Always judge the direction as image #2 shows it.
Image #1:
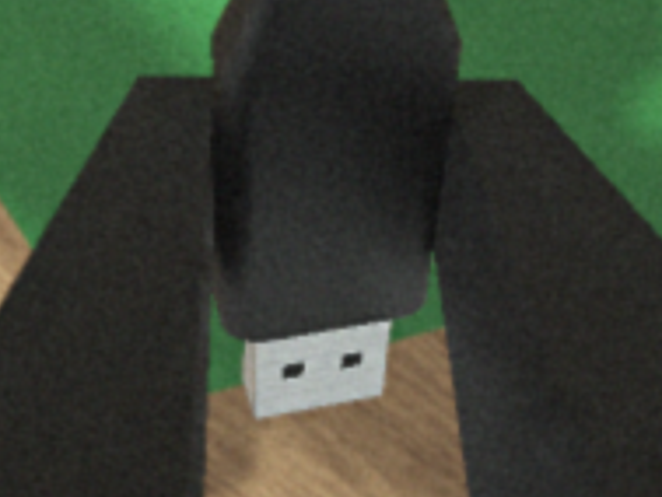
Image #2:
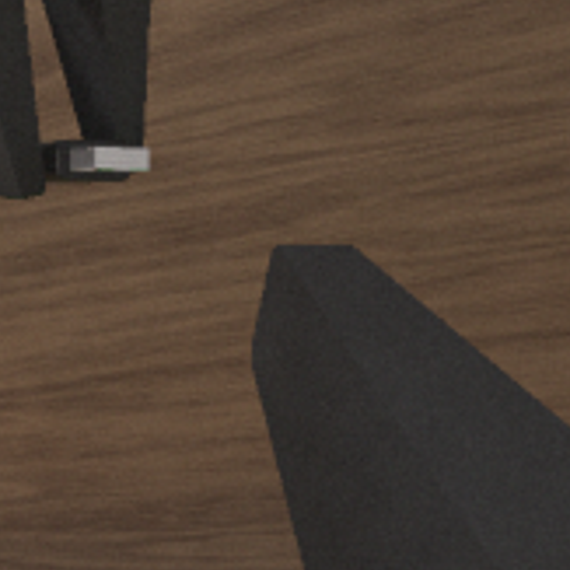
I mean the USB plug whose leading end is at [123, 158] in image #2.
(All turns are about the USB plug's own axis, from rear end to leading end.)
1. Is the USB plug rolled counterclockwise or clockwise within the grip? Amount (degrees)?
Clockwise, 13°

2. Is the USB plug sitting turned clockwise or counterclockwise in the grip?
Clockwise
